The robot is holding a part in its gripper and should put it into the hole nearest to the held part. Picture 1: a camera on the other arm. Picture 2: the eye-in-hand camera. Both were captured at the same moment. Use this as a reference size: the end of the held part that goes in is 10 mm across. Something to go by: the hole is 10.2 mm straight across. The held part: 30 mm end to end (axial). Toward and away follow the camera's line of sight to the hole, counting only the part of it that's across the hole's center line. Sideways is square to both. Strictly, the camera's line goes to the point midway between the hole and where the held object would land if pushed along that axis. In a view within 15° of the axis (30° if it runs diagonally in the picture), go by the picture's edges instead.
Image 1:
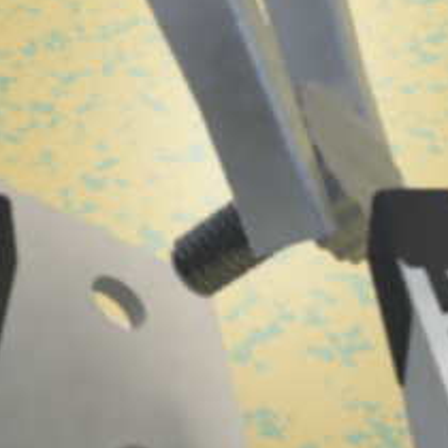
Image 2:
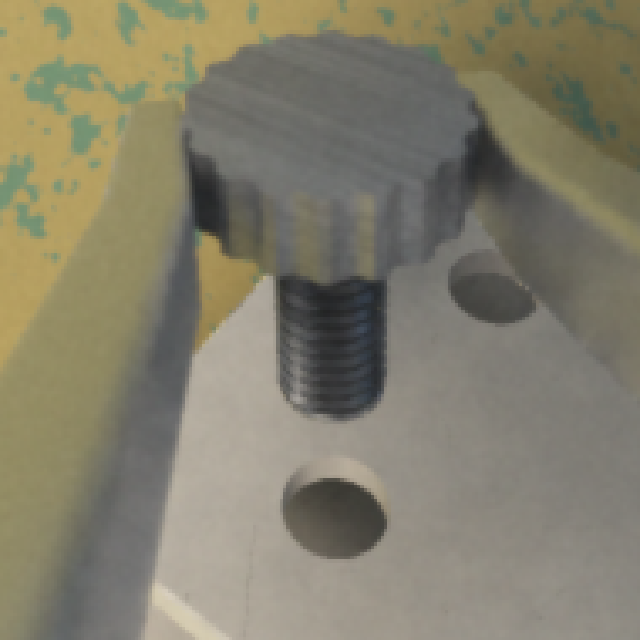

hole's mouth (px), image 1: [119, 302]
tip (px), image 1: [191, 269]
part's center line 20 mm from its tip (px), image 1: [299, 196]
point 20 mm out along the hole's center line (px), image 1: [204, 216]
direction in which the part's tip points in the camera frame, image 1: [-0.71, 0.51, 0.48]
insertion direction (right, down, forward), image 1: [-0.62, 0.64, 0.45]
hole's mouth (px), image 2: [335, 506]
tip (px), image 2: [332, 383]
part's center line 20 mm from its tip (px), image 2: [329, 206]
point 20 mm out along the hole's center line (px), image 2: [340, 375]
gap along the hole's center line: 13.0 mm
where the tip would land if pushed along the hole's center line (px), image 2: [329, 465]
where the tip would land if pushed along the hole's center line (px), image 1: [136, 323]
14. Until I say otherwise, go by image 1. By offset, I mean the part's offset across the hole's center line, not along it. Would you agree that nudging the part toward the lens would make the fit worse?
Yes
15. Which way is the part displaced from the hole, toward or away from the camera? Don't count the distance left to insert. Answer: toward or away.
toward
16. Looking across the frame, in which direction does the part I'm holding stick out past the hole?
To the right.
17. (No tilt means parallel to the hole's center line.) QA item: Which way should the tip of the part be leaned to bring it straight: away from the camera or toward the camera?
The tip should be leaned 2° toward the camera.
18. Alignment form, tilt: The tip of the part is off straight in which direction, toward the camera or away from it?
The tip is off straight by 2° away from the camera.
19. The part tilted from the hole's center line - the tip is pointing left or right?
left
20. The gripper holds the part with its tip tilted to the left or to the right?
The tip is tilted to the left.
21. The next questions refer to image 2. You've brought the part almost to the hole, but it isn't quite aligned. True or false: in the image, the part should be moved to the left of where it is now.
False
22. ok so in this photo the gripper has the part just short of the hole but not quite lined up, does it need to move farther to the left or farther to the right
farther to the right
